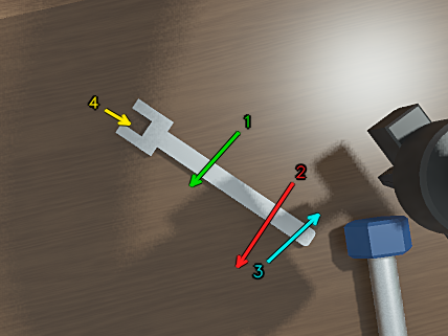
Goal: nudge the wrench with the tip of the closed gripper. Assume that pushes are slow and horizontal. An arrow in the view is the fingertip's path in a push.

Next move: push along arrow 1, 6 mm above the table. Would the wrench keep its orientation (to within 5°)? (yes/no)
no
